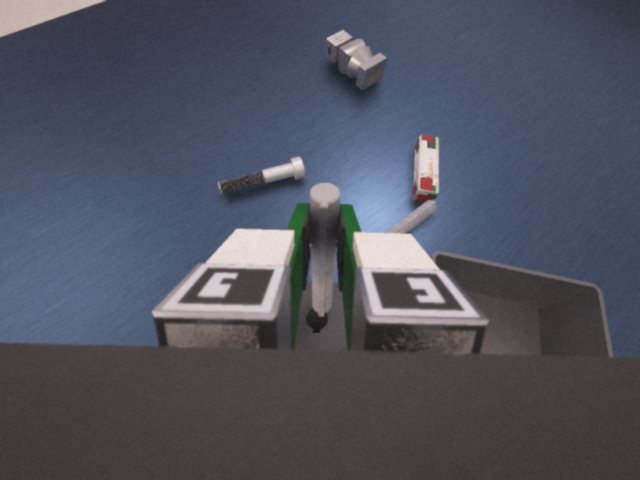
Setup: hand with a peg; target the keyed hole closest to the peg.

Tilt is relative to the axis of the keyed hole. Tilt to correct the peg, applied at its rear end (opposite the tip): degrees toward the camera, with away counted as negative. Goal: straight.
5°
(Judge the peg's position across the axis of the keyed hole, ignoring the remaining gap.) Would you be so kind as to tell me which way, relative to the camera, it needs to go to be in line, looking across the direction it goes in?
Toward the camera
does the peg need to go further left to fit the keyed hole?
yes
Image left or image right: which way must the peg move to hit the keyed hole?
Image left
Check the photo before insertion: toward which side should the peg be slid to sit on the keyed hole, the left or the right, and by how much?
The left, 2.2 mm
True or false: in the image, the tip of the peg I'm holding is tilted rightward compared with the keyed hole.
True
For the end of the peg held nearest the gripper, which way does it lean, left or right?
left
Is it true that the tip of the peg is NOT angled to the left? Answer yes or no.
yes
